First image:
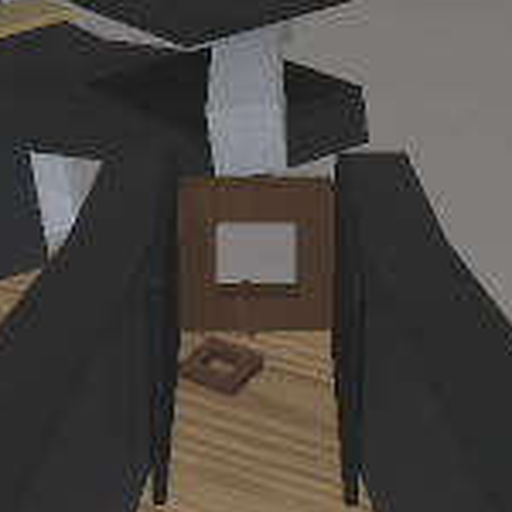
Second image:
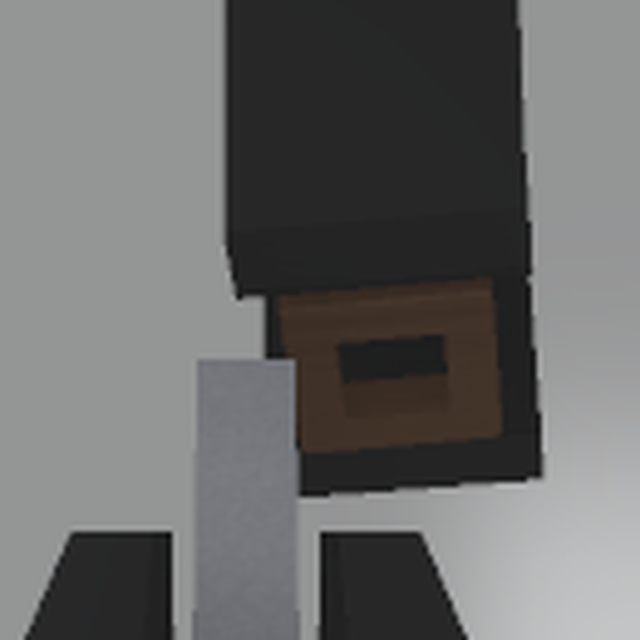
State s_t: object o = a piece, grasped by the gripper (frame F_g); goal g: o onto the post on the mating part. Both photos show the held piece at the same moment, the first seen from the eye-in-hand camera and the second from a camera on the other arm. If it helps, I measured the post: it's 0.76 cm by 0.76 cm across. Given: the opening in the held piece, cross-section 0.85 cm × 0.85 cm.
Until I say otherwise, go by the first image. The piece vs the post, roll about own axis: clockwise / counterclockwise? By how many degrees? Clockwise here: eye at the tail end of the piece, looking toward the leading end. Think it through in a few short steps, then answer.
Across its leading end, its midline runs from [179, 247] to [332, 246]
Matched to the post, that would run from [180, 256] to [331, 237]
So it's rolled about 7° clockwise
Answer: clockwise, 7°

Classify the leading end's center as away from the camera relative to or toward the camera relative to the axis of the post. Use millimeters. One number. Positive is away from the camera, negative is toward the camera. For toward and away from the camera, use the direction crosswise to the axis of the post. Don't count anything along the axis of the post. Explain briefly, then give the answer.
The first image: leading end at [255, 247], post at [247, 141]
The second image: leading end at [393, 377], post at [246, 392]
Let g be the gap along the axis, d the offset away from the first image's camera, and s the offset to the right in the first image
s ≈ 1.1 mm
In the first image it looks 11.3 mm out along the axis: 0.33 g + 0.94 d - 0.01 s = 11.3
In the second image it looks 1.2 mm out along the axis: 0.74 g + 0.09 d - 0.67 s = 1.2
Solving: g = 1.2 mm, d = 11.6 mm
Answer: 11.6

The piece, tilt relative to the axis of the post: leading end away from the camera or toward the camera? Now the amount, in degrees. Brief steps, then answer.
If it were straight, the piece would be seen about 23° from end-on
It's seen about 22° from end-on
Its tail end leans 23 - 22 = 1° toward the camera, so its leading end points away from the camera
Answer: away, 1°
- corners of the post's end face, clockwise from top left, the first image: [206, 111], [278, 102], [287, 170], [216, 179]
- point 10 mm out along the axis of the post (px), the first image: [246, 174]
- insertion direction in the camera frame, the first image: [0.03, -0.40, 0.92]
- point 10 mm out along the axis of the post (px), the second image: [246, 300]
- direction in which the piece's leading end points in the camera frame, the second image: [0.00, 0.79, -0.61]
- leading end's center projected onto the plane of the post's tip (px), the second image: [394, 387]
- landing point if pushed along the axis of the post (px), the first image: [255, 243]
